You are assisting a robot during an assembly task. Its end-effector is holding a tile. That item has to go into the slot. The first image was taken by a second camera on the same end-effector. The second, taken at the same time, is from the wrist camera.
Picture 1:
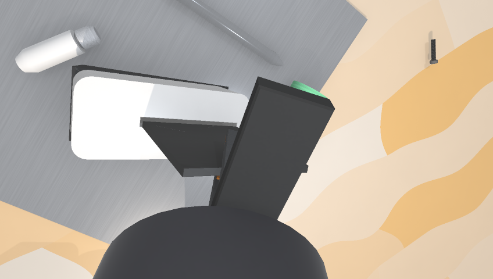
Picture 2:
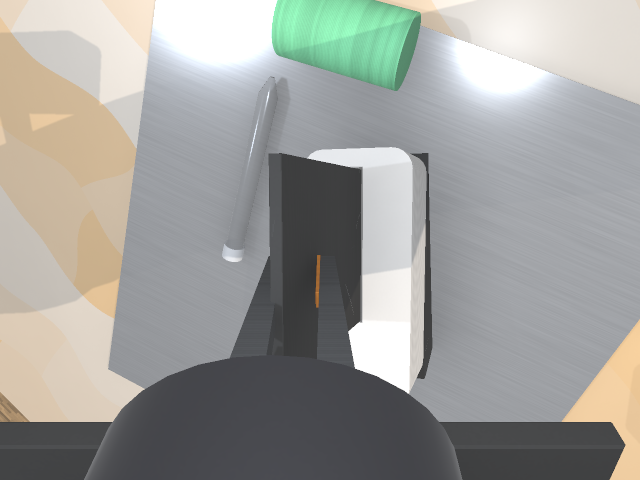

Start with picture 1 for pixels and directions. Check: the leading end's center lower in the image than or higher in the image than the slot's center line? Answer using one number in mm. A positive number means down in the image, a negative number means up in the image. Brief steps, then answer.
Leading end at x=192, y=126, slot at x=192, y=124
Gap along the axis ≈ 1.4 mm
Pushed straight in, it lands at x=192, y=126
Its miss has a component of 1.5 px down in the image
Scale that way ≈ 1.47 px/mm
Offset = 1.5 / 1.47 = 1.0 mm
Final answer: 1.0
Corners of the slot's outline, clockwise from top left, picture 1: x=140, y=117, x=237, y=123, x=235, y=131, x=139, y=126
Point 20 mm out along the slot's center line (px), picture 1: x=203, y=132
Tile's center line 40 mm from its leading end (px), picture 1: x=217, y=144
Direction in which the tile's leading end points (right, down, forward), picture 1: [-0.48, -0.27, 0.84]
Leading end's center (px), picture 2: x=356, y=246
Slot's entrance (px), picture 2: x=355, y=245
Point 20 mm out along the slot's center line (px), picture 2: x=340, y=250
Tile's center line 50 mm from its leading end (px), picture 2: x=314, y=260
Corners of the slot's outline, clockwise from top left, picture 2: x=348, y=167, x=362, y=167, x=361, y=322, x=348, y=321
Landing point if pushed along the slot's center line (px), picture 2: x=357, y=245
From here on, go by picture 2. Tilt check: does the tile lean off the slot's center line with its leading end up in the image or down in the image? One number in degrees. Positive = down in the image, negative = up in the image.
0
